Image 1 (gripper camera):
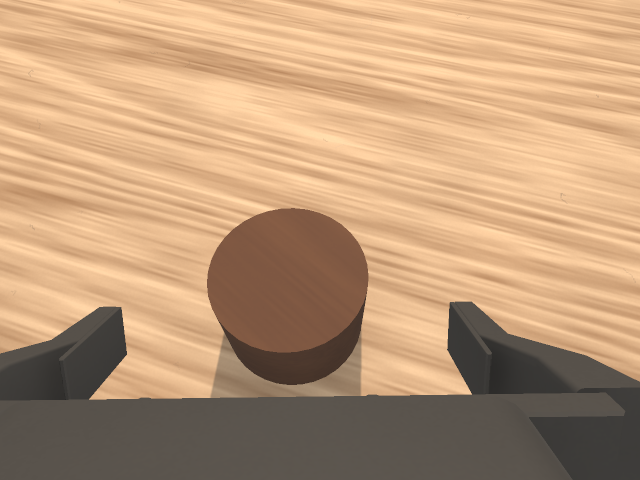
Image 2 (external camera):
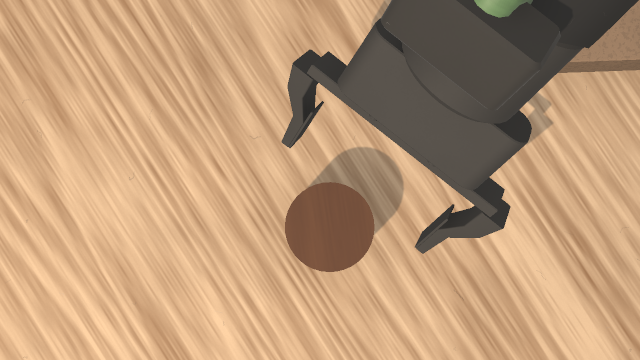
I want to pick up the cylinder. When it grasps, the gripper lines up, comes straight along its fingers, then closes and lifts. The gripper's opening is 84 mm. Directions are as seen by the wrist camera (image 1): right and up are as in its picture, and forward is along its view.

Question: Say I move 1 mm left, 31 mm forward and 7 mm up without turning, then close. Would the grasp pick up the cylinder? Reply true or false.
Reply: true

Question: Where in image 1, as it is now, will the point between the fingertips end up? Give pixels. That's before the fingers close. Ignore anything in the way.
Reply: (291, 287)

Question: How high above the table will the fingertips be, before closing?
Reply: 30 mm

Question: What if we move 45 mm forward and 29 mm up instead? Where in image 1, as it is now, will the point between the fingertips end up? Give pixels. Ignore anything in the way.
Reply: (295, 222)

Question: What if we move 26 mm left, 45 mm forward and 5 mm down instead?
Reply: (222, 319)
